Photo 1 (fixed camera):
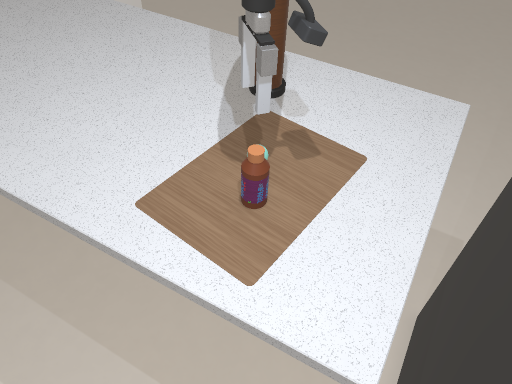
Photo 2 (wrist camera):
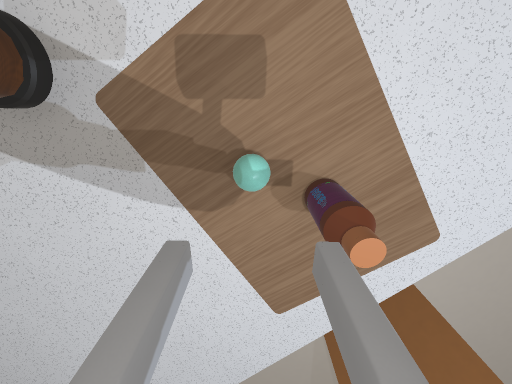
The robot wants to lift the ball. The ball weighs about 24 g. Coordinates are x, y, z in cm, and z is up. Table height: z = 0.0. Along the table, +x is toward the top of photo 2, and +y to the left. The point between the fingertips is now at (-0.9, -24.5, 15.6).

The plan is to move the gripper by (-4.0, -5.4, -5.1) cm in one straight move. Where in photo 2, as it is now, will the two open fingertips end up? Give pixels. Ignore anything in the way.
(276, 257) and (356, 257)

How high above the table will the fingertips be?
10.5 cm

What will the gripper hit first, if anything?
The bottle

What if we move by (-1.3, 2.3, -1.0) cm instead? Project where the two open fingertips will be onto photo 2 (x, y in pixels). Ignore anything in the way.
(161, 263) and (271, 264)

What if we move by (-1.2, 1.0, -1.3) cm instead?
(183, 258) and (291, 259)

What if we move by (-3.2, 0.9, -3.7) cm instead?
(198, 260) and (286, 261)

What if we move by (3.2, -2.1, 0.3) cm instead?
(225, 208) and (363, 209)
